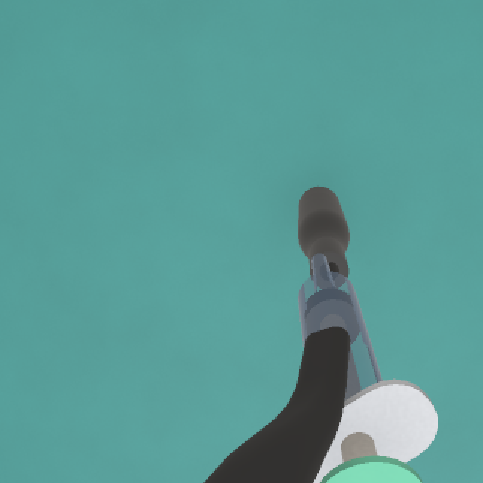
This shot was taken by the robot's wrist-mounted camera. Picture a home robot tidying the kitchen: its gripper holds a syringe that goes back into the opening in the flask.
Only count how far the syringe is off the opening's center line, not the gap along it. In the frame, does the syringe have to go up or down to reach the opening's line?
It has to go down in the frame.
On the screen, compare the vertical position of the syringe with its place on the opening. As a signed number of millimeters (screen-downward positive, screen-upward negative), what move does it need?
+5 mm
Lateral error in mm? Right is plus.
-3 mm
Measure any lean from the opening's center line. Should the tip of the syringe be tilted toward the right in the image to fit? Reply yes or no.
yes
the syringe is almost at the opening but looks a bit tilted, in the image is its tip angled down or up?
its tip is angled up.
